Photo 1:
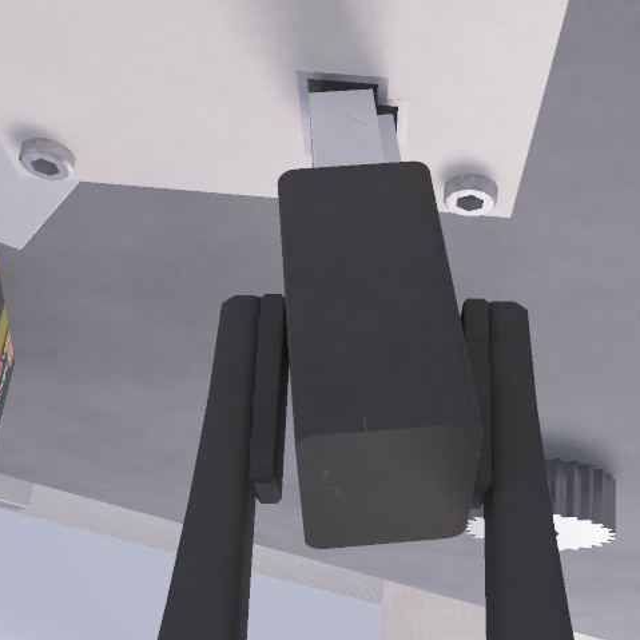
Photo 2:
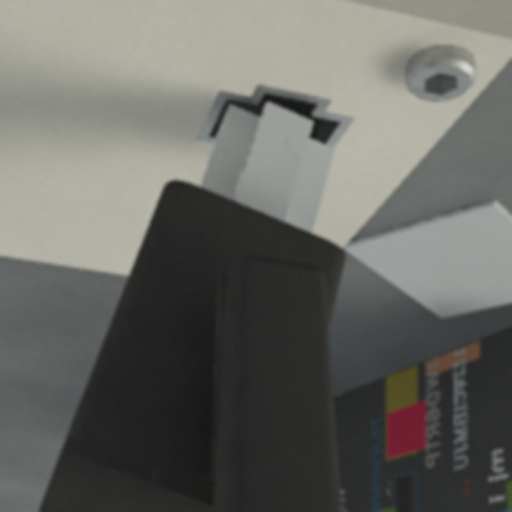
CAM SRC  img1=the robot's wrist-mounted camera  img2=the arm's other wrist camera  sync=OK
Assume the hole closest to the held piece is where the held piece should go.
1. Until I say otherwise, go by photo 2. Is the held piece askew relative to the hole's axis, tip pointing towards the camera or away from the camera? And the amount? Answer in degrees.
Away, 15°
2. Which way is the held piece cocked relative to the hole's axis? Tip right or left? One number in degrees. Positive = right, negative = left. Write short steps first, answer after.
Tip at (272, 147)
30 mm back along its center line: (199, 378)
If it were straight, that would be at (261, 422)
The difference has a component of 61.4 px left
At about 10.81 px/mm, that's 61.4 / 10.81 = 5.7 mm
Its rear end leans asin(5.7 / 30) = 11° that way, so its tip points right
=> 11
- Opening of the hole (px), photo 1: (343, 118)
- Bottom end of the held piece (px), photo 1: (341, 134)
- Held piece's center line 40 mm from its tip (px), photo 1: (381, 442)
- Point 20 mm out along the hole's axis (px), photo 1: (322, 280)
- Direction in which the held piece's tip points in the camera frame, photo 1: [-0.09, -0.81, 0.58]
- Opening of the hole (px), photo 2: (273, 129)
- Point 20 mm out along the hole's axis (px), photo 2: (266, 305)
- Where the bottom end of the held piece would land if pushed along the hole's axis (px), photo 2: (273, 129)
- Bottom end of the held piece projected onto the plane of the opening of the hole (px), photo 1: (343, 118)
